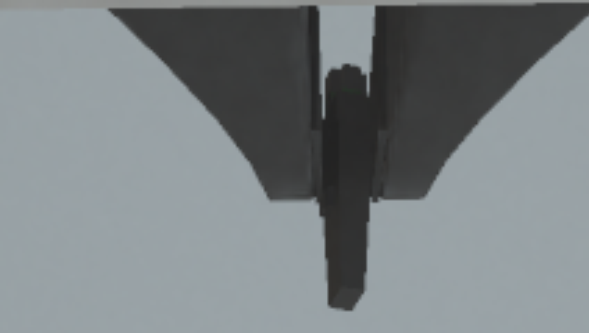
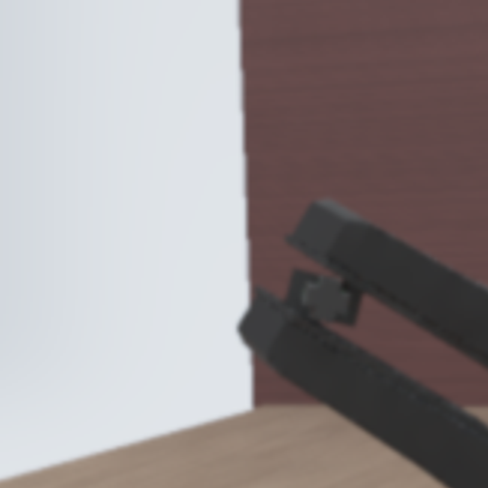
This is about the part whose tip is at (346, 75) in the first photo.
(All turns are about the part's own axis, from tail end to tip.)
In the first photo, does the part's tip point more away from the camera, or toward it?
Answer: away
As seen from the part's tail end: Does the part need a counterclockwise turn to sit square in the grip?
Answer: yes
